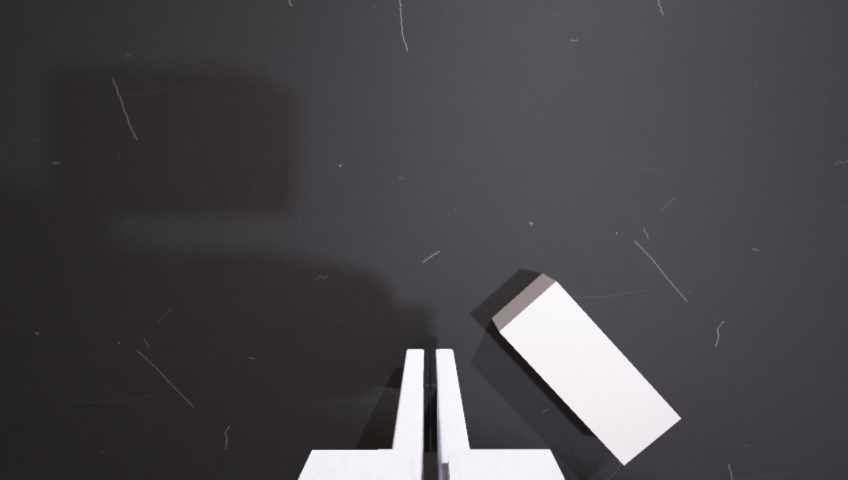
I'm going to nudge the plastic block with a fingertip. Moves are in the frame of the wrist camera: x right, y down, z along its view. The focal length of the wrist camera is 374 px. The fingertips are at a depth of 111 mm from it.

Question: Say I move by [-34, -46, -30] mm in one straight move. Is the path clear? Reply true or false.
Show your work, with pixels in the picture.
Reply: Path of the gripper's tip: [429, 375] to [276, 213]
Height above the table: 7 mm to 32 mm
Nothing is in the way.
Answer: true

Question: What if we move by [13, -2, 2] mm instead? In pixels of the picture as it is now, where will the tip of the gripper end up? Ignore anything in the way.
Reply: [472, 365]

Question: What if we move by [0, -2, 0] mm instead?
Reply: [429, 367]
